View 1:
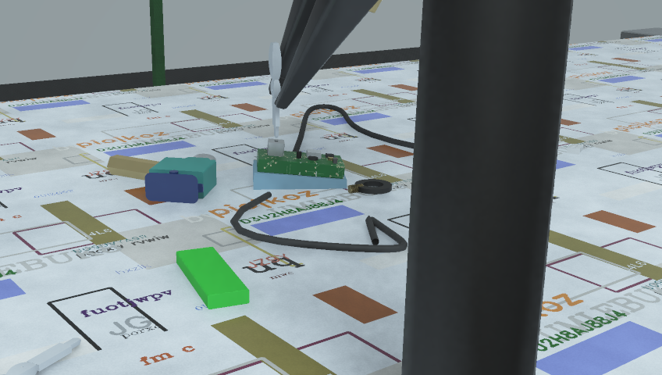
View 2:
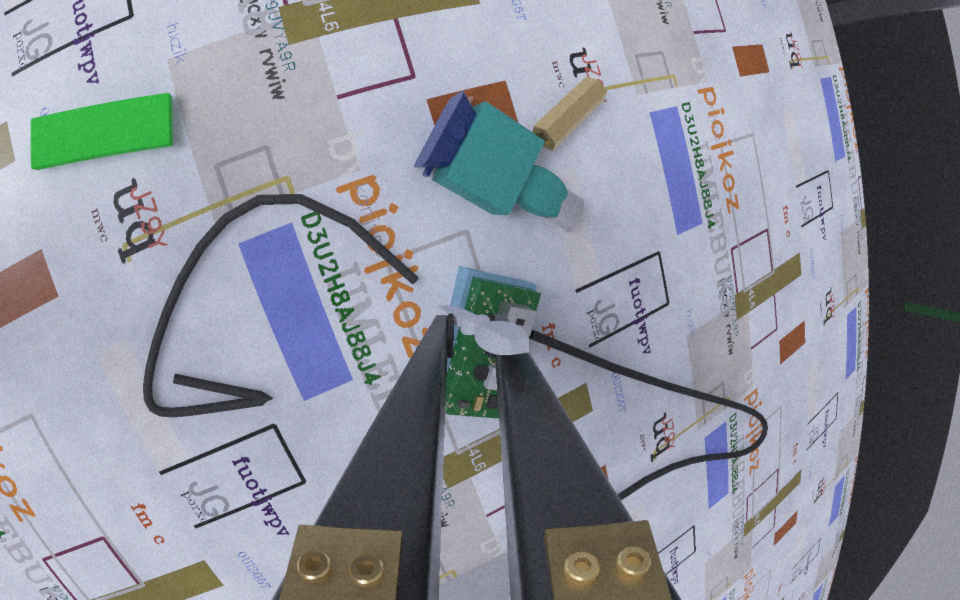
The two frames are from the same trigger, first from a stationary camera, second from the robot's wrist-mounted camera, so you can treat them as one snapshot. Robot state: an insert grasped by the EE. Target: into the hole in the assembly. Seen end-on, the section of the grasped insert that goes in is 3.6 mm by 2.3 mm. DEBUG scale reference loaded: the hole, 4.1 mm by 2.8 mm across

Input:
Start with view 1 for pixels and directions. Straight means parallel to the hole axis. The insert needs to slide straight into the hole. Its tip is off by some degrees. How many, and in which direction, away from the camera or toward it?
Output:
2 degrees, away from the camera.
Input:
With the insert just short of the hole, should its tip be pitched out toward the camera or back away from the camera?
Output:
Out toward the camera
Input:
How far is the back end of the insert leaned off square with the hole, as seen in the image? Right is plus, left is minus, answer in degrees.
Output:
-6°
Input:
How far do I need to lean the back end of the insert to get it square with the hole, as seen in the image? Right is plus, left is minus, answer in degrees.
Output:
6°
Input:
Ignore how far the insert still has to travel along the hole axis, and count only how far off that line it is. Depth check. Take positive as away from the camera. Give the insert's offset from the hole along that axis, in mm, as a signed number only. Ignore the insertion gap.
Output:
-40.3
